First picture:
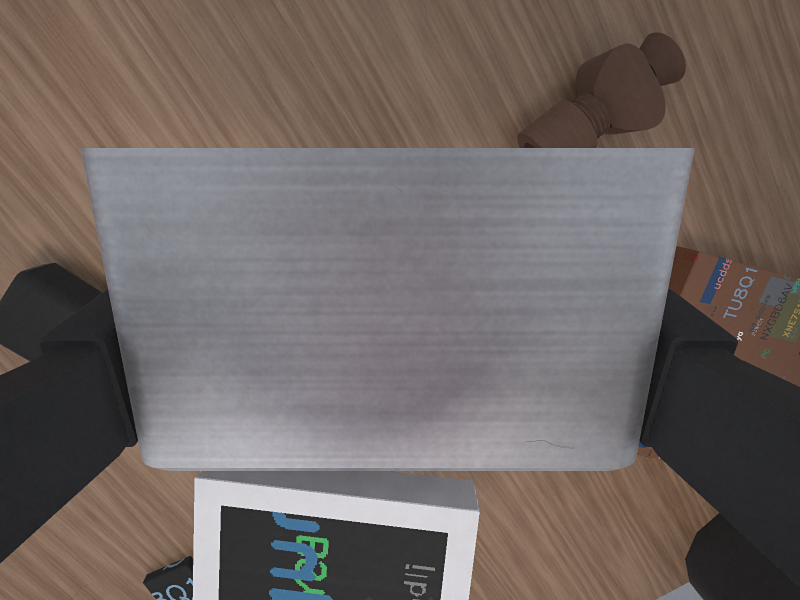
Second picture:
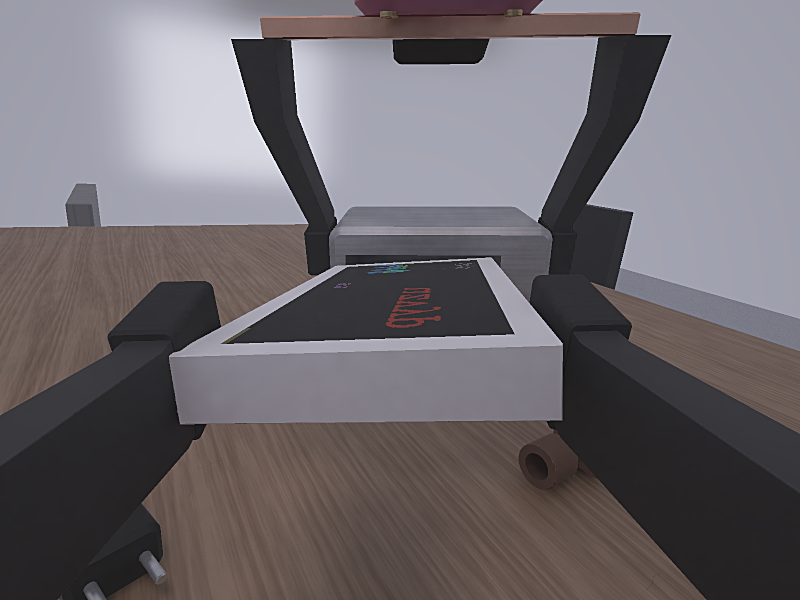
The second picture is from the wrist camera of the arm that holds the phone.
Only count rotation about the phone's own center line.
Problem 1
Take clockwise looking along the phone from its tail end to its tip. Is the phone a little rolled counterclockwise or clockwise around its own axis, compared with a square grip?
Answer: counterclockwise
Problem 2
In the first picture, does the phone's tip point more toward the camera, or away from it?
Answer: toward
